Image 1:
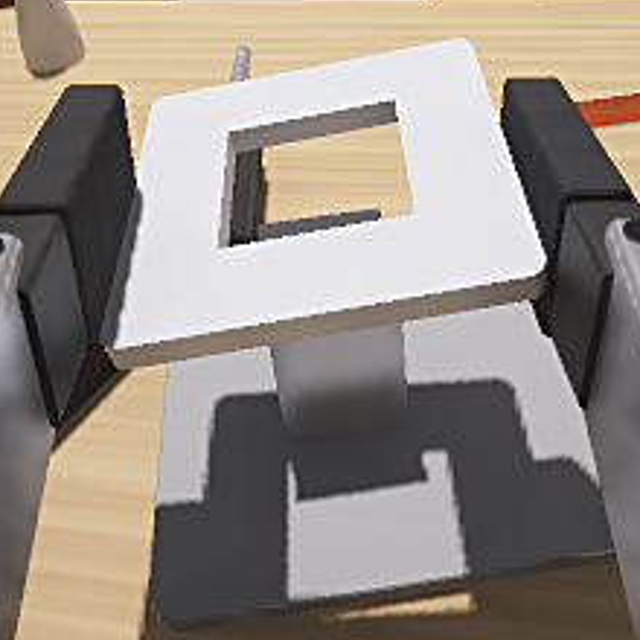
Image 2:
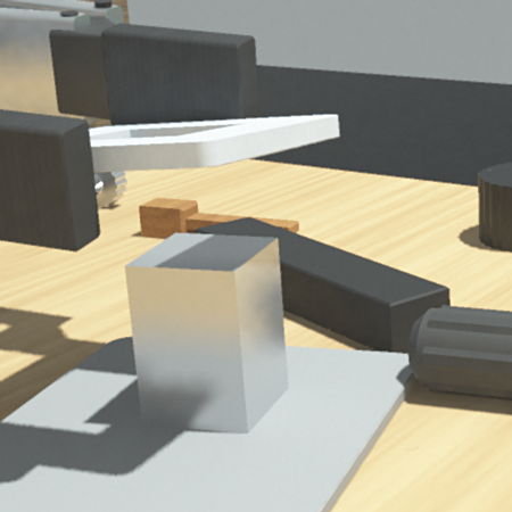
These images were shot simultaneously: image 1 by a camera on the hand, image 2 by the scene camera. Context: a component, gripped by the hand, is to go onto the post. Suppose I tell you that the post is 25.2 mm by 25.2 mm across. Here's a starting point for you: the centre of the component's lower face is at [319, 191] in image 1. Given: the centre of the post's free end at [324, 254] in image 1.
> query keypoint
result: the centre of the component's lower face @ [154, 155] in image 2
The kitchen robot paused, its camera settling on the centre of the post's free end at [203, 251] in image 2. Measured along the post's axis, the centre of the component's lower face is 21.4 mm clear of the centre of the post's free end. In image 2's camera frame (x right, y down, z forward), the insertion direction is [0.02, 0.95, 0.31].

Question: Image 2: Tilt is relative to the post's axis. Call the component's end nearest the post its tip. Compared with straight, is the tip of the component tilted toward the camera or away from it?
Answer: The tip is tilted 8° toward the camera.
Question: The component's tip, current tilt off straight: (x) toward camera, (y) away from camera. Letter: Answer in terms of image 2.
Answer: x
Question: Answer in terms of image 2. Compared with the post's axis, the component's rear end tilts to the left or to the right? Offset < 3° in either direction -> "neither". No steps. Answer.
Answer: neither
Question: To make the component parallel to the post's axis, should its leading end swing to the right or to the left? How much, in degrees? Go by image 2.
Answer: left, 1°
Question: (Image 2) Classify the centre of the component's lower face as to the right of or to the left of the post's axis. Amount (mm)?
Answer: left, 8.4 mm
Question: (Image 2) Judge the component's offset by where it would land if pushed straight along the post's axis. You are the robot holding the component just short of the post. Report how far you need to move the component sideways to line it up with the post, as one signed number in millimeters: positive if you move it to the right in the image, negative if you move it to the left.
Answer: +8.4 mm
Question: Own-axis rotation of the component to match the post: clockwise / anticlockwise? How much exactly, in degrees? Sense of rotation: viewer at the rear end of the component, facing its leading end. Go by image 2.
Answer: anticlockwise, 4°
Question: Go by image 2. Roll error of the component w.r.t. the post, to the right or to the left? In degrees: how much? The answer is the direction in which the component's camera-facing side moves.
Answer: left, 4°
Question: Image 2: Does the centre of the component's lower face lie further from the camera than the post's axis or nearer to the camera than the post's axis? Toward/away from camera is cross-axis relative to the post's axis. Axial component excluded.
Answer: further
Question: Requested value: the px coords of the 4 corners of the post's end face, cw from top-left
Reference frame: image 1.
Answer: [257, 224], [379, 207], [400, 289], [261, 309]
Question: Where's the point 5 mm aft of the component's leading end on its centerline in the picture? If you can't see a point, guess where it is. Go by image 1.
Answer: [312, 168]
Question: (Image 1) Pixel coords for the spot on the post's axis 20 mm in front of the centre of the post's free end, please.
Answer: [313, 168]
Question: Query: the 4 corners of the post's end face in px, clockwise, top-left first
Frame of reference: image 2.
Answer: [124, 265], [175, 232], [277, 237], [234, 271]
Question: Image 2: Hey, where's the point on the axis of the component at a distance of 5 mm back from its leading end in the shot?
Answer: [152, 132]
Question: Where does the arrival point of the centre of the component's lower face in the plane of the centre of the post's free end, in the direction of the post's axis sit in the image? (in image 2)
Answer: [164, 249]
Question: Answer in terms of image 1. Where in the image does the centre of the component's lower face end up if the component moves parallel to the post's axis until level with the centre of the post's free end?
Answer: [331, 286]
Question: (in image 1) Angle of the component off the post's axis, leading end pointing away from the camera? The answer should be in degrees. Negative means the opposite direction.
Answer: +5
